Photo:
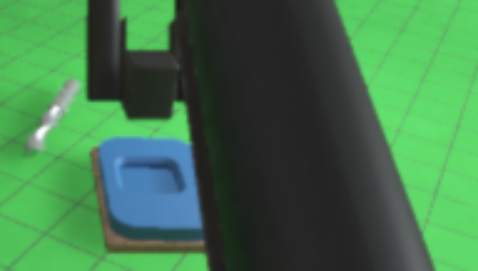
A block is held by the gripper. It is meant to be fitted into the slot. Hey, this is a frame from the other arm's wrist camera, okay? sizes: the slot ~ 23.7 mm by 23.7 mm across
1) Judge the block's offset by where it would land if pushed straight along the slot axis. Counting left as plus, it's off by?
5 mm

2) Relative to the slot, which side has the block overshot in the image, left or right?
Left
